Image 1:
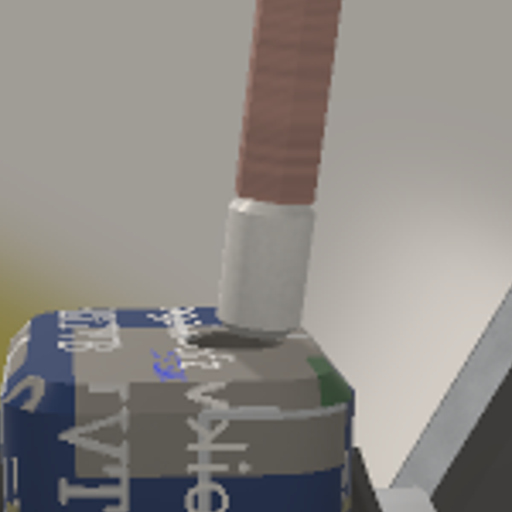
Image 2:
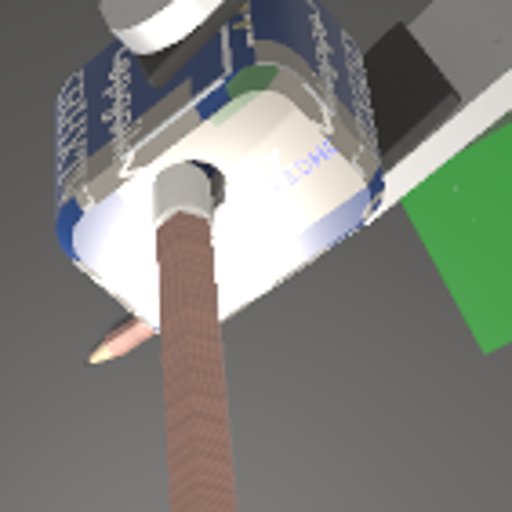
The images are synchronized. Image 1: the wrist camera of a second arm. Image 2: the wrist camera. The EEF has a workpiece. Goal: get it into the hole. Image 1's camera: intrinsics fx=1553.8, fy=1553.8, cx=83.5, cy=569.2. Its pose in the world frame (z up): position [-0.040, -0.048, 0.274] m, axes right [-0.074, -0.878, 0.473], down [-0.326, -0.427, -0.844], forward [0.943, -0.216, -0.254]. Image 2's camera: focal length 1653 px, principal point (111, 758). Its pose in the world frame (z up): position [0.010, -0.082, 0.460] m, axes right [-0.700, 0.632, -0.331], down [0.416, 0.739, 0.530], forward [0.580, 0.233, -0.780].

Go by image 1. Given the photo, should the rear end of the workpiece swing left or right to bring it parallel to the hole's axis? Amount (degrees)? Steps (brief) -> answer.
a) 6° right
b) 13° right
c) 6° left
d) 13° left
Leading end at (257, 331)
20 mm back along its center line: (287, 89)
If it were straight, that would be at (262, 87)
The difference has a component of 24.6 px right
At about 12.39 px/mm, that's 24.6 / 12.39 = 2.0 mm
Its rear end leans asin(2.0 / 20) = 6° that way, so its leading end points left
Answer: c
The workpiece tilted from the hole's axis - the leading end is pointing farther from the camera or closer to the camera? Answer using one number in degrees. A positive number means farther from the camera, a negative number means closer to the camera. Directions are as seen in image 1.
4
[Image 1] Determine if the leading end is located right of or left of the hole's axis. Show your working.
Leading end at (257, 331), hole at (235, 340)
Gap along the axis ≈ 0.7 mm
Pushed straight in, it lands at (257, 339)
Its miss has a component of 22.1 px right
Scale that way ≈ 11.68 px/mm
Offset = 22.1 / 11.68 = 1.9 mm
Answer: right
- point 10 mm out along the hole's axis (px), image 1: (237, 221)
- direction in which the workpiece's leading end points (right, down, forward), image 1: [-0.08, 0.92, 0.39]
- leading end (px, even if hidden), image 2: (180, 186)
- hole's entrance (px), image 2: (191, 191)
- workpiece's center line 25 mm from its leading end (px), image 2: (189, 303)
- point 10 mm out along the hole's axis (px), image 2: (195, 244)
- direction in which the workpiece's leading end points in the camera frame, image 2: [-0.01, -0.75, 0.66]
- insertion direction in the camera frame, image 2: [-0.02, -0.82, 0.57]
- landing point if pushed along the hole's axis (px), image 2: (180, 182)
